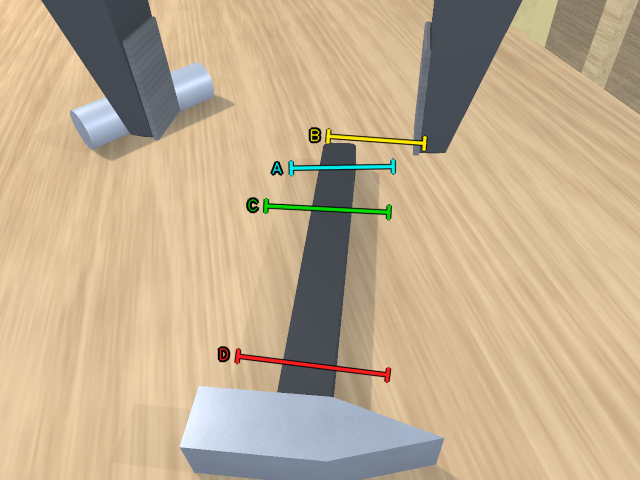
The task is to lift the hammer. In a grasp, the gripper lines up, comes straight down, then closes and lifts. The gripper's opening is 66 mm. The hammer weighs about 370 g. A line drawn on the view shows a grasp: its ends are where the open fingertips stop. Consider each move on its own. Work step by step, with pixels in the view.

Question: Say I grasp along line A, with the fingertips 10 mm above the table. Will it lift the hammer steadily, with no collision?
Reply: Open fingertips: (291, 168) and (393, 166)
Way in: clear.
The fingers overlap it by 8 mm from their tips.
Width at the pads: 22 mm
Once gripped, the pads press on it about 5° from head-on.
Weight: about 370 g
Center of mass: (296, 409), 167 mm horizontally from the middle of where it's gripped
That's more twist than the pads can resist.
Answer: No.

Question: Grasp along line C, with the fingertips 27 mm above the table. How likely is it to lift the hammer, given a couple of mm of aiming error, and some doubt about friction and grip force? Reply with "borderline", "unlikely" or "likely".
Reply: Open fingertips: (266, 205) and (388, 212)
Way in: clear.
Between the pads: nothing. They close 9 mm short of it.
Answer: unlikely
